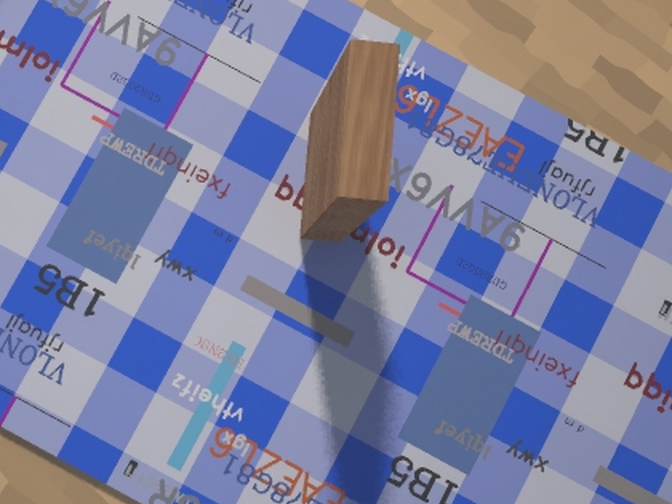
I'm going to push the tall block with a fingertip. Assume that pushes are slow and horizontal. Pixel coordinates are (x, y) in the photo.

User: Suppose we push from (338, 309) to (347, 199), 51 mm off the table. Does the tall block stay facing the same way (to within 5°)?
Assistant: Yes
